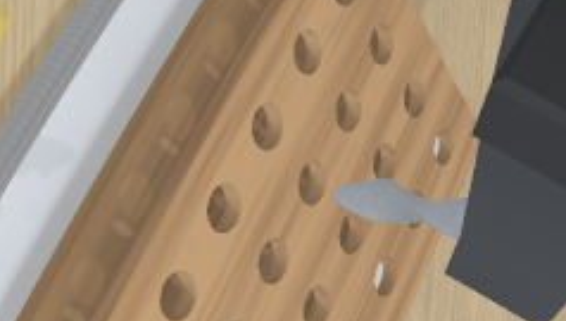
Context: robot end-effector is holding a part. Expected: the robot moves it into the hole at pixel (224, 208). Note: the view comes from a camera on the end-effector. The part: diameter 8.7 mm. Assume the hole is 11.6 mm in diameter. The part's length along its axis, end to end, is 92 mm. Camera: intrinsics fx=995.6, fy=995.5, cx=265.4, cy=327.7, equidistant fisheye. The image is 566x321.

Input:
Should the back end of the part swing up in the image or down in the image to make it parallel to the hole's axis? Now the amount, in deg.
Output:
Up, 4°

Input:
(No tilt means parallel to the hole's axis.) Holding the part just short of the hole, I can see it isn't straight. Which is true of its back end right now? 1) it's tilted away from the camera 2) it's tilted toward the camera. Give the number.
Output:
2

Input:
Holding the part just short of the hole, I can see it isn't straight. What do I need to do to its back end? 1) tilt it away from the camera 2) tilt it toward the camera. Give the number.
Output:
1

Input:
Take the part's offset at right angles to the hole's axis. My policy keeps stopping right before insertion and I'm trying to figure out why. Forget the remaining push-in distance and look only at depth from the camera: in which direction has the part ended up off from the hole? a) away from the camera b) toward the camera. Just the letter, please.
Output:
b

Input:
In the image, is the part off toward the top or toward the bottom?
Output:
Top

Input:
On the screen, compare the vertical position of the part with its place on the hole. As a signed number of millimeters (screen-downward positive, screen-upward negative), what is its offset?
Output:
-6.7 mm

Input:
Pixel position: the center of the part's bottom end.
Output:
[347, 192]

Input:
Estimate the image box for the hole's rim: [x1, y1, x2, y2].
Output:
[207, 183, 241, 233]

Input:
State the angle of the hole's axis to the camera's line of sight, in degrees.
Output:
48°

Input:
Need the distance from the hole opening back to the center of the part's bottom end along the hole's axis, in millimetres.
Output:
36.8 mm

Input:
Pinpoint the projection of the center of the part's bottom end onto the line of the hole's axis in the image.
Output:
[357, 227]

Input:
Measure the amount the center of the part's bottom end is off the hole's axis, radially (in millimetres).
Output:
8.6 mm
